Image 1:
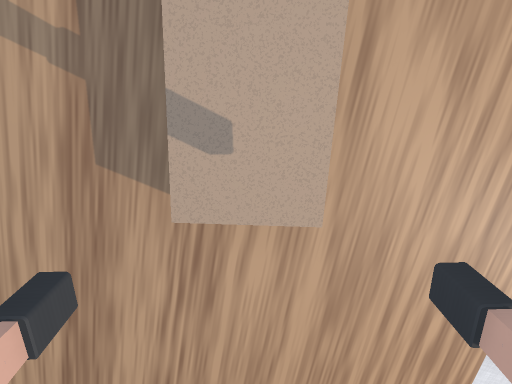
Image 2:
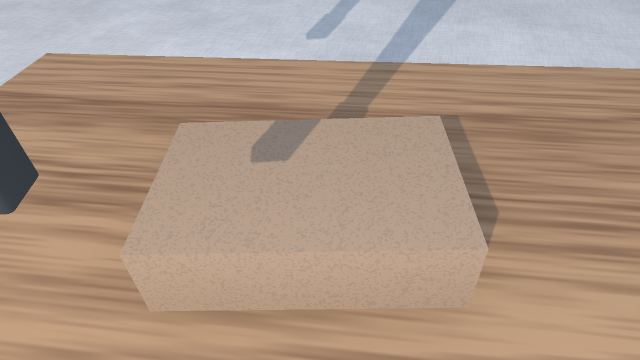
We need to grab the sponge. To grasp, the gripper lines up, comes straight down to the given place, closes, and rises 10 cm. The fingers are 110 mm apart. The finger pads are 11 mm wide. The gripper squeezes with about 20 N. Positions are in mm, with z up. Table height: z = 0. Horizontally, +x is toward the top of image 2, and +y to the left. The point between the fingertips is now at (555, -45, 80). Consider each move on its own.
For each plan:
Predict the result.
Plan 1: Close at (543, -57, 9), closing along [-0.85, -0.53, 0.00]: It slips out as the fingers close.
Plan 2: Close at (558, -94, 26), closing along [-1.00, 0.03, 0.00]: It's held firmly, and lifts cleanly.
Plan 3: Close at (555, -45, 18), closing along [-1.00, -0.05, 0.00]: It's held firmly, and lifts cleanly.
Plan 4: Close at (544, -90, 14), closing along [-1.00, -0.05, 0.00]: It's held firmly, and lifts cleanly.
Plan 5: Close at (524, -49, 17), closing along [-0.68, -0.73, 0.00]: It slips out as the fingers close.
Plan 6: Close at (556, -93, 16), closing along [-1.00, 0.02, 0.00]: It's held firmly, and lifts cleanly.
